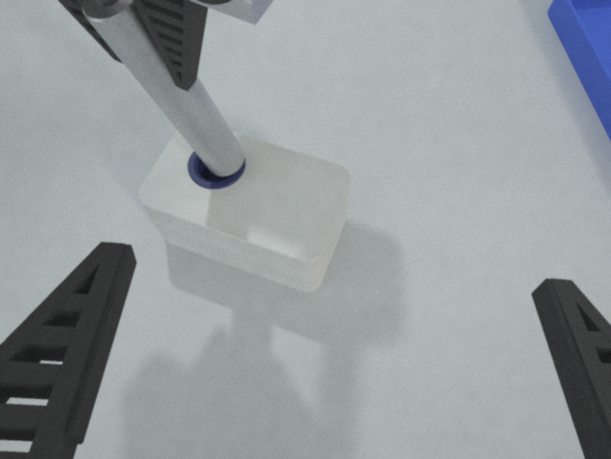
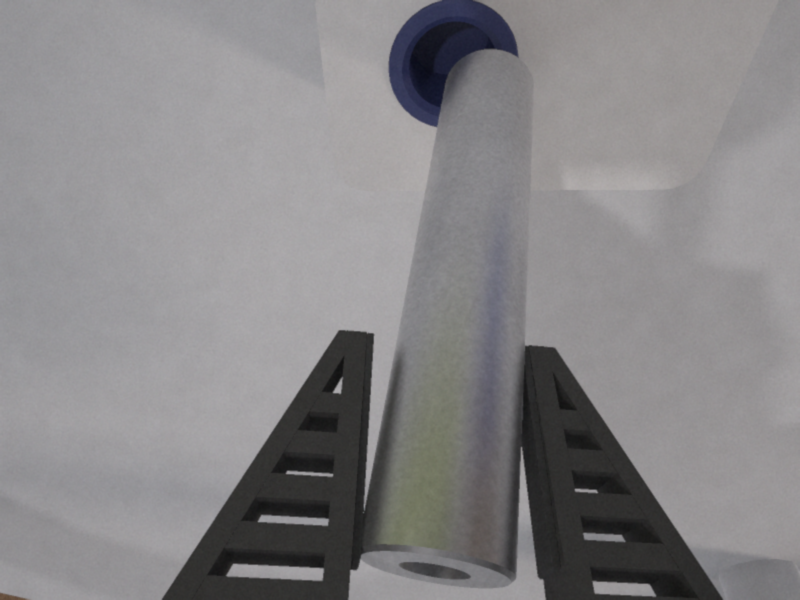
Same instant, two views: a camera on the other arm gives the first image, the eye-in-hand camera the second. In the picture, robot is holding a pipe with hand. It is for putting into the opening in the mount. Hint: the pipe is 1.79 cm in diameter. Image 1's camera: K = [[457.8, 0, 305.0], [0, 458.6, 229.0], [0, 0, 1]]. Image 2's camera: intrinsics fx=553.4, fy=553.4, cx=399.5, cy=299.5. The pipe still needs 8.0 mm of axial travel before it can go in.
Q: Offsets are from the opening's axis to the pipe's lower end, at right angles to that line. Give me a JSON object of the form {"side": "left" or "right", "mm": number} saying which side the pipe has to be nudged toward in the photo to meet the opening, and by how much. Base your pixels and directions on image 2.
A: {"side": "left", "mm": 6.5}
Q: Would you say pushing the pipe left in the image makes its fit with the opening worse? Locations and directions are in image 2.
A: No
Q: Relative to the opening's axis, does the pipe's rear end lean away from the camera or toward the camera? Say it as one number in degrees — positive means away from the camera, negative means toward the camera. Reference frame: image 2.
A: 6
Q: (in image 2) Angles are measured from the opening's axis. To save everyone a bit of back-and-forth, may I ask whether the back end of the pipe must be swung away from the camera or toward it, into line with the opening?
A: Toward
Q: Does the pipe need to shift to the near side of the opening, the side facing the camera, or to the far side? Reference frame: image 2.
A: near
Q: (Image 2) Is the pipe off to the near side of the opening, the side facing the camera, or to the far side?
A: far
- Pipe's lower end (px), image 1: (226, 158)
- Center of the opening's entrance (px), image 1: (216, 163)
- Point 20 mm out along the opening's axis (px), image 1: (207, 137)
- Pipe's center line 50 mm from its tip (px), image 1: (175, 88)
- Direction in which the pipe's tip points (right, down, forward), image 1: [0.20, 0.36, 0.91]
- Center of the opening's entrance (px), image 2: (453, 70)
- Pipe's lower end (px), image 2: (488, 90)
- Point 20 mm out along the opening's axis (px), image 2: (459, 117)
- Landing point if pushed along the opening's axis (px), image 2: (485, 73)
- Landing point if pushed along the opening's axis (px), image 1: (228, 168)
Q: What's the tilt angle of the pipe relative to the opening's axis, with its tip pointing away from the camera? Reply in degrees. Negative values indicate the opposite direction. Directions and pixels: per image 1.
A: 1
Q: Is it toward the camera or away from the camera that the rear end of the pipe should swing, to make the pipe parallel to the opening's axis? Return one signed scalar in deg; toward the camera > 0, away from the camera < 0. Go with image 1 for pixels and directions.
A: -1
